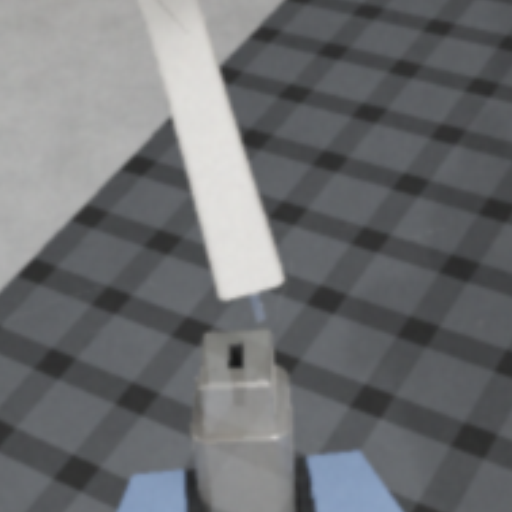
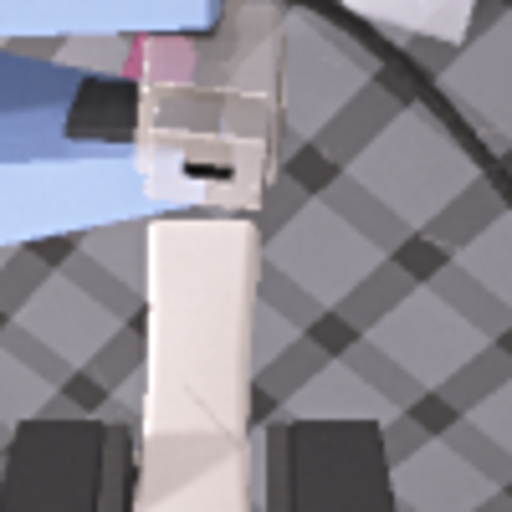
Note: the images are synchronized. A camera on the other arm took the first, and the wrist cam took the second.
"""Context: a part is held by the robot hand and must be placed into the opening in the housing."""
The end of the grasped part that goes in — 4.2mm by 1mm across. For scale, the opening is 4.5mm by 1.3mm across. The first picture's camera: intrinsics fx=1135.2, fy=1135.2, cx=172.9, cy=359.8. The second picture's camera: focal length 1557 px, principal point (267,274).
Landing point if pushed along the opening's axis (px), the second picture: (206,198)
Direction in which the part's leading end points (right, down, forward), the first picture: [0.28, 0.81, 0.52]

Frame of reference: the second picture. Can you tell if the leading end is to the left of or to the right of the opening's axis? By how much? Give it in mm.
0.0 mm

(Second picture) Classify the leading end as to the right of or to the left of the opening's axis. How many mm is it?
0.0 mm
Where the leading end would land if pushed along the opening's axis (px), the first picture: (262,353)
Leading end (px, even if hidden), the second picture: (204,231)
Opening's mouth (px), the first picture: (236,355)
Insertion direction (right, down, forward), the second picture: [0.00, -0.59, 0.81]
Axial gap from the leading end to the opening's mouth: 5.4 mm
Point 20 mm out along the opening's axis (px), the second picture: (200,304)
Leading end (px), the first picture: (259,311)

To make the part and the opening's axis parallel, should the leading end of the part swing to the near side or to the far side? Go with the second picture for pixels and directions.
Near side

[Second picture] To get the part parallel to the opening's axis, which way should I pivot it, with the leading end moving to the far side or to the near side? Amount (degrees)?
Near side, 10°

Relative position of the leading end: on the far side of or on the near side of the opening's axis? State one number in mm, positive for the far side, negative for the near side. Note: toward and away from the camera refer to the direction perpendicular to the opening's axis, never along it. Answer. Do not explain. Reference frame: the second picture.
2.9

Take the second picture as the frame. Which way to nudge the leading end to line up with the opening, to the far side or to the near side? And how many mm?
Near side, 2.9 mm
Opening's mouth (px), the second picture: (207,172)
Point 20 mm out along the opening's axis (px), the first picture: (219,187)
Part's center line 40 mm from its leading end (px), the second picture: (194,483)
